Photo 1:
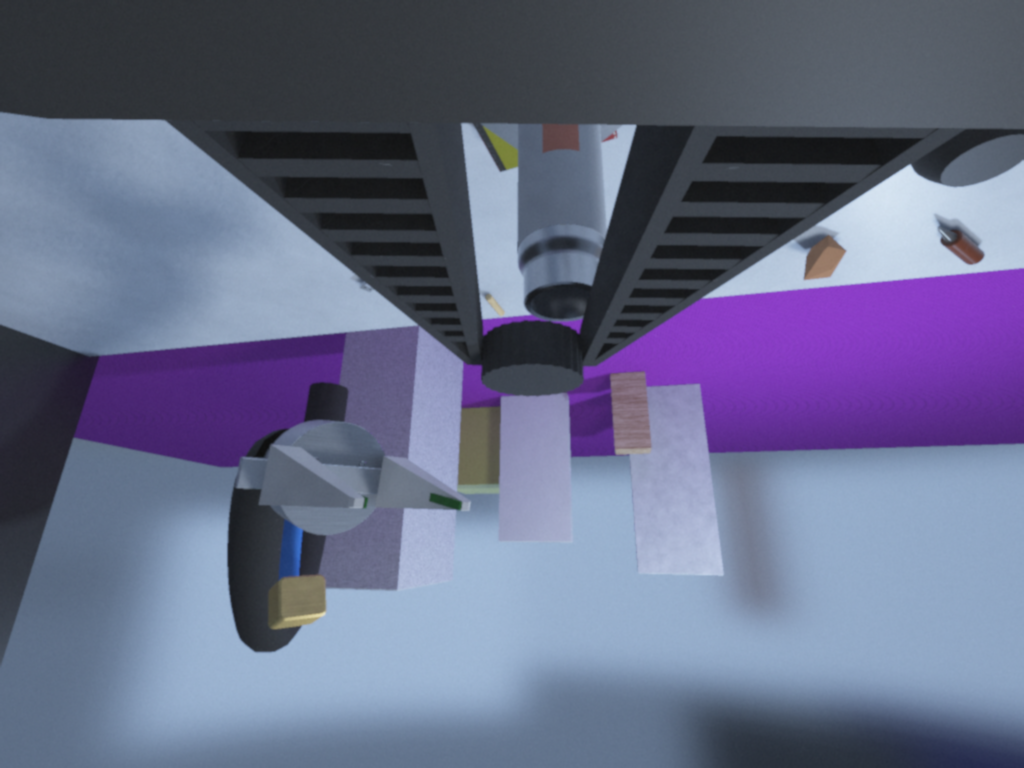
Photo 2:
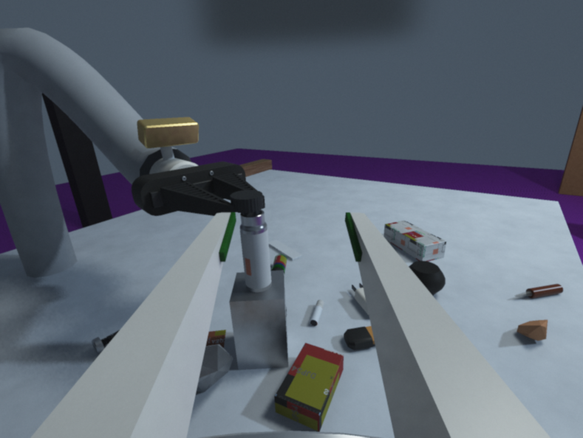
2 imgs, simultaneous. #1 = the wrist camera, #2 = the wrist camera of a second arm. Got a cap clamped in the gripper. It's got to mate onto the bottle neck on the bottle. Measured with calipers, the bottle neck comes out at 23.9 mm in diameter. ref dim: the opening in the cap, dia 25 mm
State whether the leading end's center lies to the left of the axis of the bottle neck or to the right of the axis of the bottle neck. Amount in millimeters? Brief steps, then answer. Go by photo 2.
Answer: Leading end at (247, 207), bottle neck at (252, 212)
Gap along the axis ≈ 9.4 mm
Pushed straight on, it lands at (248, 216)
Its miss has a component of 4.3 px to the left
Scale that way ≈ 1.04 px/mm
Offset = 4.3 / 1.04 = 4.1 mm
=> left, 4.1 mm
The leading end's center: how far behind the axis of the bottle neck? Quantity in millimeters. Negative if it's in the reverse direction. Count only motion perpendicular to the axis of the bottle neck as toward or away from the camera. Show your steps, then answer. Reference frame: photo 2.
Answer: Photo 2: leading end at (247, 207), bottle neck at (252, 212)
Photo 1: leading end at (532, 341), bottle neck at (563, 304)
Let g be the gap along the axis, d the offset away from photo 2's camera, and s the offset to the right in photo 2
s ≈ -4.2 mm
In photo 2 it looks 5.4 mm out along the axis: 0.94 g + 0.34 d = 5.4
In photo 1 it looks 10.7 mm out along the axis: 0.88 g - 0.36 d + 0.31 s = 10.7
Solving: g = 9.4 mm, d = -10.2 mm
=> -10.2
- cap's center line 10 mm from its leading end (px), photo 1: (532, 372)
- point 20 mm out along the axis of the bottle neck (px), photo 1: (565, 367)
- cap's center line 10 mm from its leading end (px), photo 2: (246, 197)
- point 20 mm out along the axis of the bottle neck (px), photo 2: (250, 193)
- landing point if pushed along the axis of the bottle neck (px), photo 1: (532, 313)
